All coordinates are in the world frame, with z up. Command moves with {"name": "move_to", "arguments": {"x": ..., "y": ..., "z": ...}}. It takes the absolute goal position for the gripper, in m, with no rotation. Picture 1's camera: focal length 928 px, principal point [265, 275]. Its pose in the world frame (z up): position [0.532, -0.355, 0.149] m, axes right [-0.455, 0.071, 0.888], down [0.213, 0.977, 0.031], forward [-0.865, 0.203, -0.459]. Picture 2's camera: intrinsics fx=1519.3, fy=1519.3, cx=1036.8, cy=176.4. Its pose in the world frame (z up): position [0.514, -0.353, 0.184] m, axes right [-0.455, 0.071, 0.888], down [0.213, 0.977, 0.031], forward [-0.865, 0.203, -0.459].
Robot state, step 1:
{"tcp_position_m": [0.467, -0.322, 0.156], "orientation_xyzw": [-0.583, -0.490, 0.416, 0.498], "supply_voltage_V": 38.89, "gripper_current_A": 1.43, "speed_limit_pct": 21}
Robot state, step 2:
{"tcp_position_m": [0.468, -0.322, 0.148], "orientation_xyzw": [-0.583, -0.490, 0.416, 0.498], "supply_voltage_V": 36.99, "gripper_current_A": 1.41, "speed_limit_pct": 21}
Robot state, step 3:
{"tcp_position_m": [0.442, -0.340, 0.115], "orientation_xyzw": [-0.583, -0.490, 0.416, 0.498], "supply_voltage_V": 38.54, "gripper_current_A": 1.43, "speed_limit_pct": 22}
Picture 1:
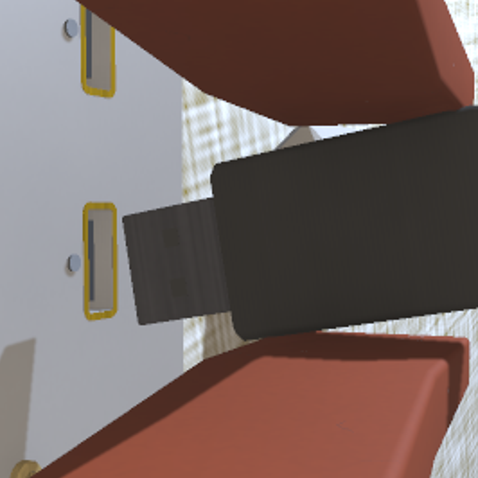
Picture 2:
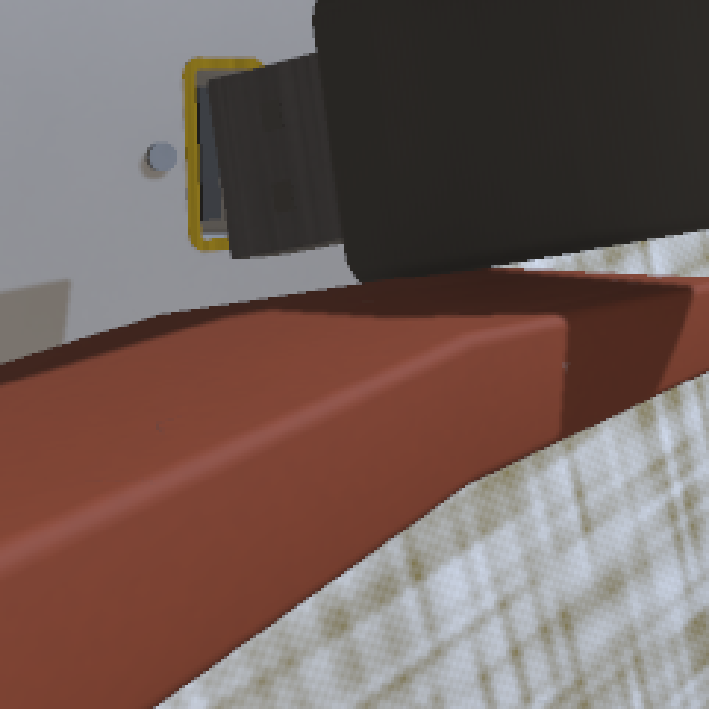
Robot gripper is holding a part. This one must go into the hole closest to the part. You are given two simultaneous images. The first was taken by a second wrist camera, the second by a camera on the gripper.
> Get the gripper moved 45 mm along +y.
{"name": "move_to", "arguments": {"x": 0.442, "y": -0.295, "z": 0.115}}
